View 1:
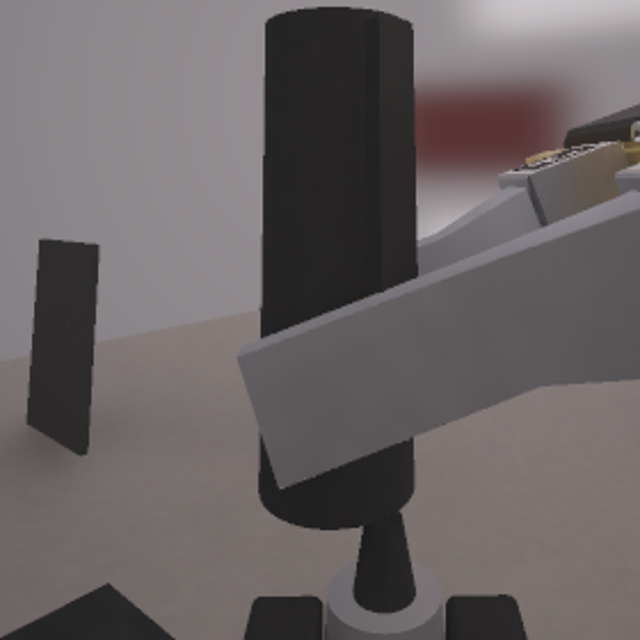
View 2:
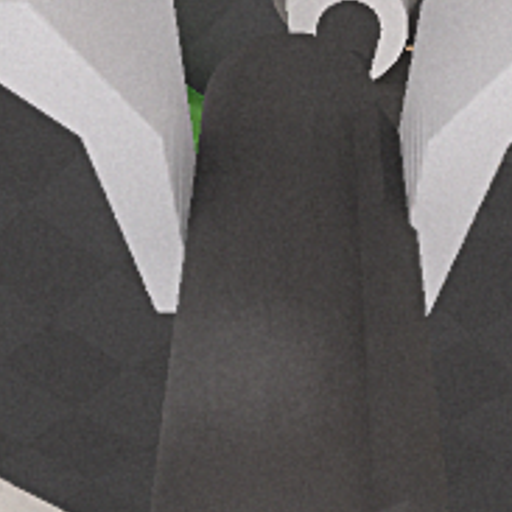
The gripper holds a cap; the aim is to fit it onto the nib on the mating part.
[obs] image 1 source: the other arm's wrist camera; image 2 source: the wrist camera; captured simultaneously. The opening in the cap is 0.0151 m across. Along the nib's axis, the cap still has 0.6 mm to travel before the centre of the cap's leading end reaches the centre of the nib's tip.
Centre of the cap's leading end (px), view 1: (337, 486)
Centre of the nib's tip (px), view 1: (383, 516)
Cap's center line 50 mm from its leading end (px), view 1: (336, 81)
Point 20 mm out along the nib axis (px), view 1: (381, 331)
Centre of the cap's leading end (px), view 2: (291, 114)
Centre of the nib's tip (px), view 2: (350, 69)
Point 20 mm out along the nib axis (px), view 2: (356, 188)
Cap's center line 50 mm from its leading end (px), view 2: (283, 502)
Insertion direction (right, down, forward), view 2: [0.01, -0.77, 0.64]
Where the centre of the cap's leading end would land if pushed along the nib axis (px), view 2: (291, 111)
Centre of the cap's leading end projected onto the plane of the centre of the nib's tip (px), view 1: (337, 491)
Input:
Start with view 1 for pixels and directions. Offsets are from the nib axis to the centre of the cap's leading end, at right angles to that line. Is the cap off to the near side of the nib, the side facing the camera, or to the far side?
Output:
far
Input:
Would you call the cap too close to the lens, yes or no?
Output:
No
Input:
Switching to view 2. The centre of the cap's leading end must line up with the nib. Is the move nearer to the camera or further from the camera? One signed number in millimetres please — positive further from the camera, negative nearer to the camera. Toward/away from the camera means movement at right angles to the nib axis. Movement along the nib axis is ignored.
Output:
-4.7
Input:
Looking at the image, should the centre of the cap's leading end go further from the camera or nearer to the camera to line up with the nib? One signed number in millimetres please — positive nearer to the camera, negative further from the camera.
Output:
4.7
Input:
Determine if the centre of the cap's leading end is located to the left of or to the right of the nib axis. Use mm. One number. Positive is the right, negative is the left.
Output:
-6.2
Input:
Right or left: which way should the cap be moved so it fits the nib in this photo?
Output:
right
